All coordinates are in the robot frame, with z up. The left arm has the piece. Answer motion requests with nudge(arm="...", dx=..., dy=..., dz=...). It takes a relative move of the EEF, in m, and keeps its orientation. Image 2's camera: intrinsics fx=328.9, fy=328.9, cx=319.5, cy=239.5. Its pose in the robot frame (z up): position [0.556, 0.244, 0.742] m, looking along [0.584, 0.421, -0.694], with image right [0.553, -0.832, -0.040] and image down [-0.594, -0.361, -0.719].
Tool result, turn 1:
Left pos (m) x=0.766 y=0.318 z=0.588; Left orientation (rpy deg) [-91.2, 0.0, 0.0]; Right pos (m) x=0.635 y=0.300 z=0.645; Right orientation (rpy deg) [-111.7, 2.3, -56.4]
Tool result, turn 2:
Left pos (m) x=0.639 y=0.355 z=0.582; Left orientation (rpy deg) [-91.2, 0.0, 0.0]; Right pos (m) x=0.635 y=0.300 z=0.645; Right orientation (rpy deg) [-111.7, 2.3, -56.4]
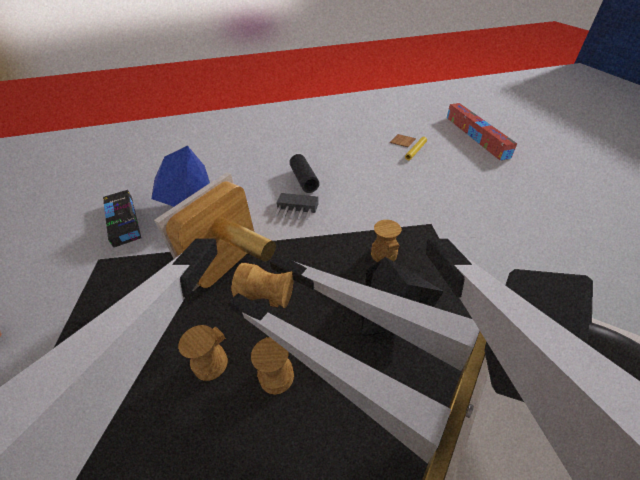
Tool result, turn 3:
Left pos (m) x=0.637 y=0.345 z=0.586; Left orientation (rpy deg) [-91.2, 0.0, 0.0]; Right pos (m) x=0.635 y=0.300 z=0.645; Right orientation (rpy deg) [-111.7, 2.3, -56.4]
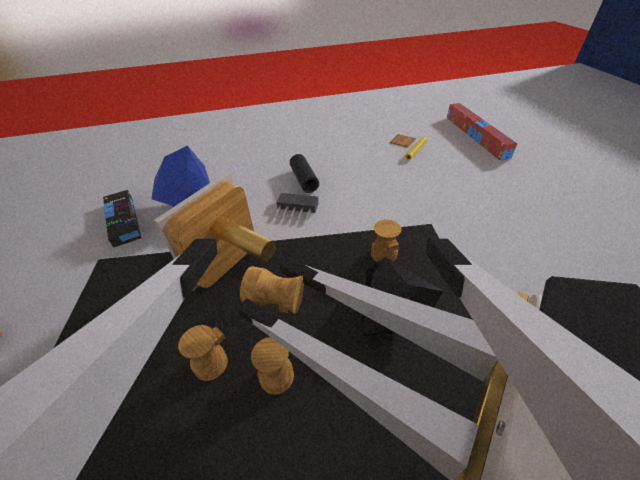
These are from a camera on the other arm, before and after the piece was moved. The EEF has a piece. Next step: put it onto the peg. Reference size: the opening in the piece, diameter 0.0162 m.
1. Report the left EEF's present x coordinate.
0.637 m

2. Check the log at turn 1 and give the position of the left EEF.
x=0.766 y=0.318 z=0.588

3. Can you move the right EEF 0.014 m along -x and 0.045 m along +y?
nudge(arm="right", dx=-0.014, dy=0.045, dz=0.000)
